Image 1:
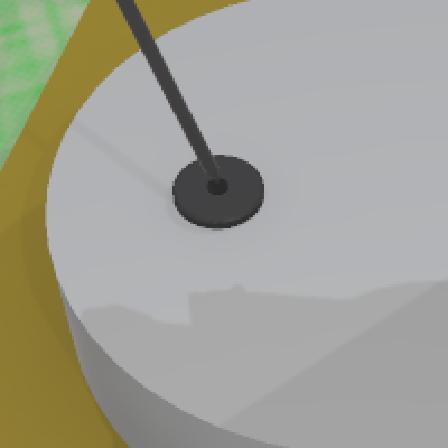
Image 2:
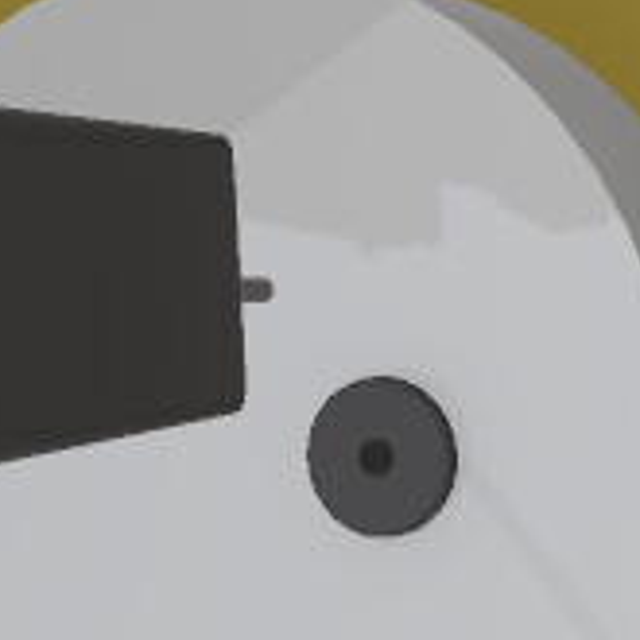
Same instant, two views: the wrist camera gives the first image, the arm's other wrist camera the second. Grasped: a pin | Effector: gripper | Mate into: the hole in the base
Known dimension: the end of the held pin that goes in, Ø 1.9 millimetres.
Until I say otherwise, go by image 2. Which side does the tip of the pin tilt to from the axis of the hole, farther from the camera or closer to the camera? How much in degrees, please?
farther, 13°

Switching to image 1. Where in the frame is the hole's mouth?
[217, 186]

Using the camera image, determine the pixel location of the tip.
[217, 181]

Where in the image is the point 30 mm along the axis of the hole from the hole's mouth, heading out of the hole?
[198, 37]

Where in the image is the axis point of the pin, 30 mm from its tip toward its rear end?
[137, 26]

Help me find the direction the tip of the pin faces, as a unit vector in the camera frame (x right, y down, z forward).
[0.42, 0.68, 0.60]

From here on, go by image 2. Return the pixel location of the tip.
[272, 290]

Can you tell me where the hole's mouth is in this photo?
[375, 458]

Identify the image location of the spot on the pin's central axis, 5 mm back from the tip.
[254, 290]

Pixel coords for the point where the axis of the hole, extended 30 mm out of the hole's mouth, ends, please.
[193, 493]

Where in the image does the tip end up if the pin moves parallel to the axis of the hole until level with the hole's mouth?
[369, 286]

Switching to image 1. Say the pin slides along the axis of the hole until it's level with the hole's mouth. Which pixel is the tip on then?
[227, 263]

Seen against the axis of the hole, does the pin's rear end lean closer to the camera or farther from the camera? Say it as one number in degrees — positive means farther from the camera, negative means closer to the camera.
-1
